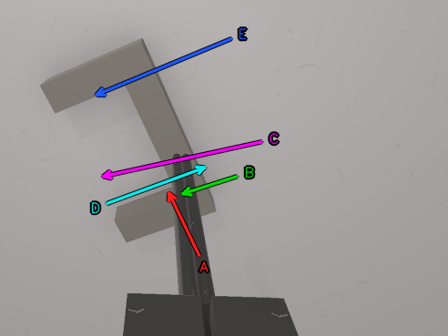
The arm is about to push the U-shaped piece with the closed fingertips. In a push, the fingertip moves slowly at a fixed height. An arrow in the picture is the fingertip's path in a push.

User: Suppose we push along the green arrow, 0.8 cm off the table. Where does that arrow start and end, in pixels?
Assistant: From [236, 176] to [182, 193]

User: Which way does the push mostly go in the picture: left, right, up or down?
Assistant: left

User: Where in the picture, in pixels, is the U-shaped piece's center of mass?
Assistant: [146, 141]

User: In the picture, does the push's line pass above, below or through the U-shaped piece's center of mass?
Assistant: Below it

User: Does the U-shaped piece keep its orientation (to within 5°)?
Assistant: No
